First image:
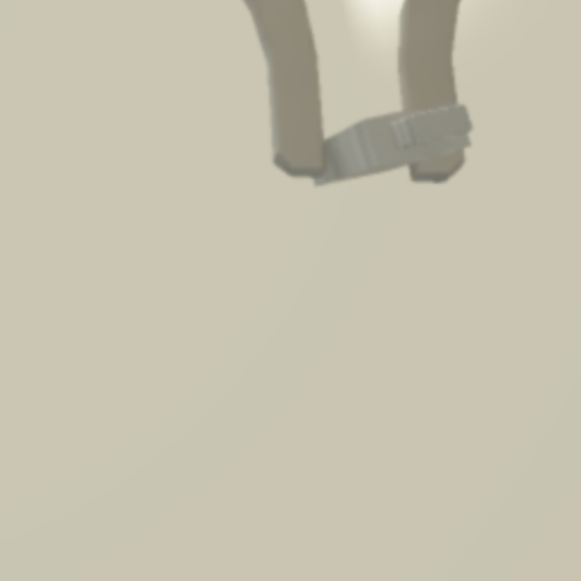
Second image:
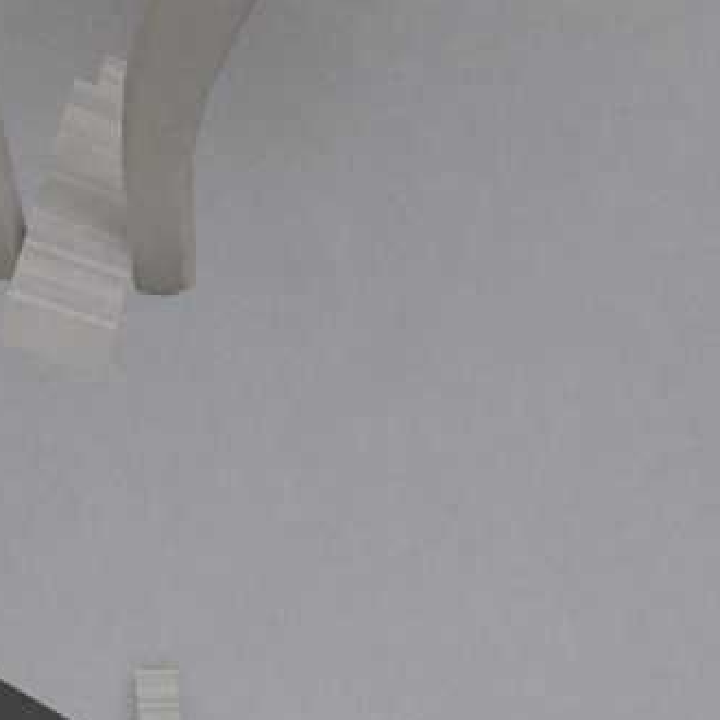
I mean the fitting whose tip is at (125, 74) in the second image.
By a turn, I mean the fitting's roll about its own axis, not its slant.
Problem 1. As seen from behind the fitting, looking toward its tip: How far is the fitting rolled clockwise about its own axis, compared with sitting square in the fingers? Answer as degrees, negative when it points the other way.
+15
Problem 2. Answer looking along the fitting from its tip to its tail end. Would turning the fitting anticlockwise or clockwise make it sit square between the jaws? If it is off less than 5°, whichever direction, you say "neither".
Clockwise
